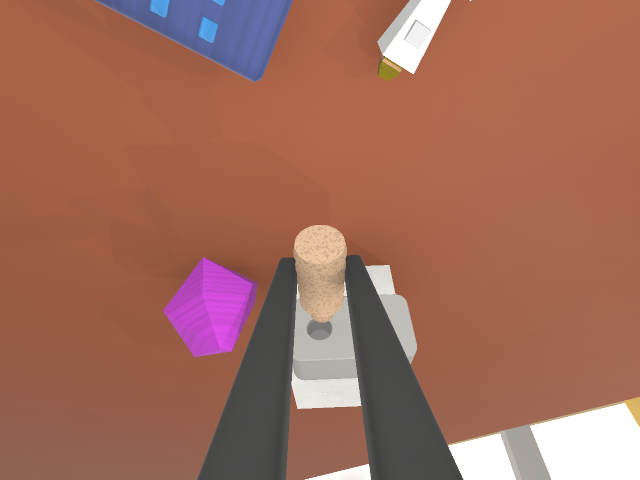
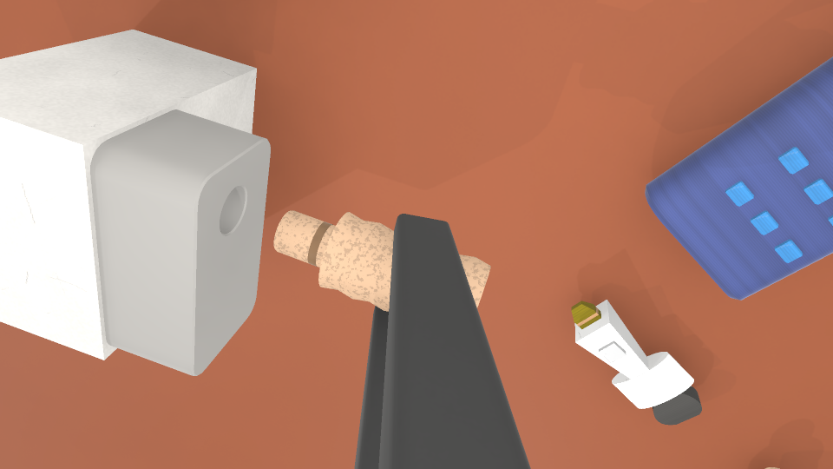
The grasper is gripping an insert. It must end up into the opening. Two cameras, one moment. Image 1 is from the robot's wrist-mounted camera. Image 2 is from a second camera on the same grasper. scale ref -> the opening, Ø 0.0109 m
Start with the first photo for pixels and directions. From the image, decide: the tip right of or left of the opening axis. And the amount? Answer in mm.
Right, 1.4 mm
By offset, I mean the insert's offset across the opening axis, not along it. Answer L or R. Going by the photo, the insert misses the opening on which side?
R
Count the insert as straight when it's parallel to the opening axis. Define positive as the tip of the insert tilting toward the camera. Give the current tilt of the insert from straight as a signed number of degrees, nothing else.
-2
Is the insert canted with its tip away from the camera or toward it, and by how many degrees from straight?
Tip away from the camera, 2°
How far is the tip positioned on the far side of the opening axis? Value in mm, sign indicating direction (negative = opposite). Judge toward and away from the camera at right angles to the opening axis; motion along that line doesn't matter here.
0.9
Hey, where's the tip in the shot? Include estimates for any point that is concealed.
[322, 312]
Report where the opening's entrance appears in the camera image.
[319, 327]
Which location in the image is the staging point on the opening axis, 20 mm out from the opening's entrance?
[318, 303]
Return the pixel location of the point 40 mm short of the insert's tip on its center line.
[320, 251]
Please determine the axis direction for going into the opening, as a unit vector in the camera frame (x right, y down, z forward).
[0.01, 0.66, 0.75]
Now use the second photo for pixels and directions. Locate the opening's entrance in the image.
[233, 210]
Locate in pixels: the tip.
[284, 230]
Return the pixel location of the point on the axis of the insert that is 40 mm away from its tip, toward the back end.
[459, 294]
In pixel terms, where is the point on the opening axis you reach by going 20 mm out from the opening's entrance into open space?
[320, 239]
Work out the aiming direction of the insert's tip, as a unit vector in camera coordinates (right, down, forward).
[-0.94, -0.33, 0.11]
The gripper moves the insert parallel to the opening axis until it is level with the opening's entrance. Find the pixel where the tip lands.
[235, 214]
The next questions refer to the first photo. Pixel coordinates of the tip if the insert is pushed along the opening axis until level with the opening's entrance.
[322, 325]
